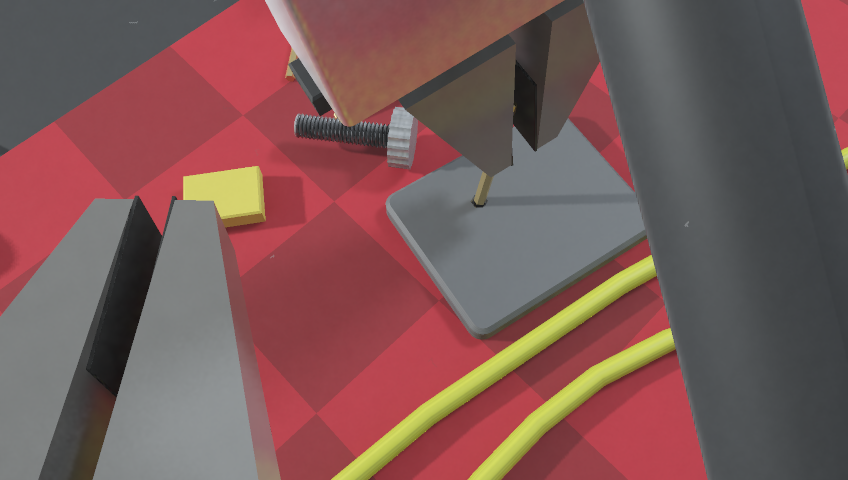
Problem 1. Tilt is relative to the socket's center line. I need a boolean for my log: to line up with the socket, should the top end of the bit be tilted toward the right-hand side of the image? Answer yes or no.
no
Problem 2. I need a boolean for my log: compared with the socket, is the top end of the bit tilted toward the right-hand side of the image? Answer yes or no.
yes
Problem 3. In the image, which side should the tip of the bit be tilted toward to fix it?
Right
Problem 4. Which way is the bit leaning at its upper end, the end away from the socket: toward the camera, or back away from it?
Back away from it
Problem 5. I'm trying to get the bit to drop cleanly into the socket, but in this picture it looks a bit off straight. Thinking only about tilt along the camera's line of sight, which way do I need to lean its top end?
Toward the camera
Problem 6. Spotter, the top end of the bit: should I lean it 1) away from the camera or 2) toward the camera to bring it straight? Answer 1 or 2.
2
